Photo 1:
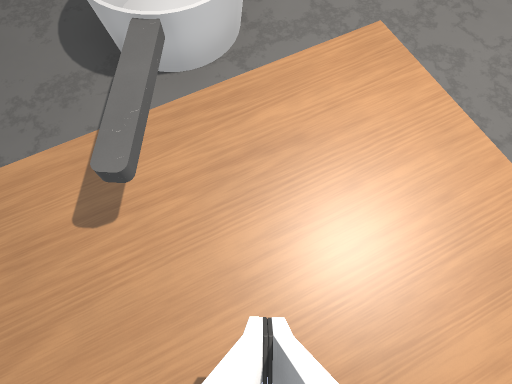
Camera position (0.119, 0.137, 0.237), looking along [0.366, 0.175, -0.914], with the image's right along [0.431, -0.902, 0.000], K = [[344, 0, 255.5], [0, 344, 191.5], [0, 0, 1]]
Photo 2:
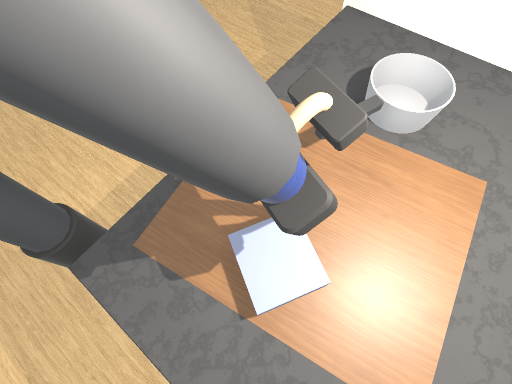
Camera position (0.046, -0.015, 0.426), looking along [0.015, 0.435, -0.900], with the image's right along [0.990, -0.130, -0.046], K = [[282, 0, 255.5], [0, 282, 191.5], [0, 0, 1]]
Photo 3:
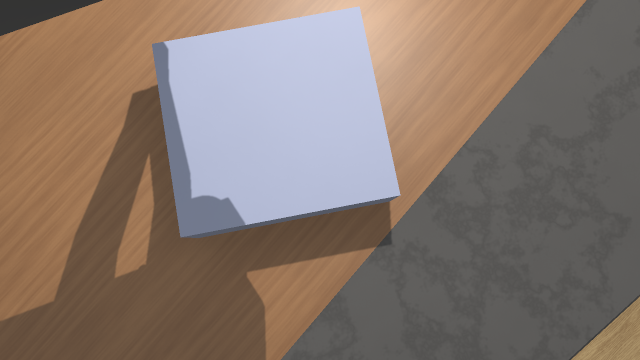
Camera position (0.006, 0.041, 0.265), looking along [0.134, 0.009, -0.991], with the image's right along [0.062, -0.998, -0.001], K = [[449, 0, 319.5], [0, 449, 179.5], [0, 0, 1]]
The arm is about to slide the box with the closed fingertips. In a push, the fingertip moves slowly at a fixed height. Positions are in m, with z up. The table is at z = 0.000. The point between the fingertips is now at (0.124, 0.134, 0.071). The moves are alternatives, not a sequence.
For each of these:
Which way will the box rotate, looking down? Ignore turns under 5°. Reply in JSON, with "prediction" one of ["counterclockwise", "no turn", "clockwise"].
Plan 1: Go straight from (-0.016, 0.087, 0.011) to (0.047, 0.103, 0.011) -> {"prediction": "clockwise"}
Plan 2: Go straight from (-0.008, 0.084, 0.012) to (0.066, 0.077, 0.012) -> {"prediction": "clockwise"}
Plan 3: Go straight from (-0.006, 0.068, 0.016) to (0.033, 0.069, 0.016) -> {"prediction": "no turn"}
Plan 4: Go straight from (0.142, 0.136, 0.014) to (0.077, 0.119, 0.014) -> {"prediction": "counterclockwise"}
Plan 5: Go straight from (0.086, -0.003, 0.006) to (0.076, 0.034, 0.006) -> {"prediction": "no turn"}
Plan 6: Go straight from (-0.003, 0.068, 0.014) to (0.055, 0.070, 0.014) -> {"prediction": "no turn"}
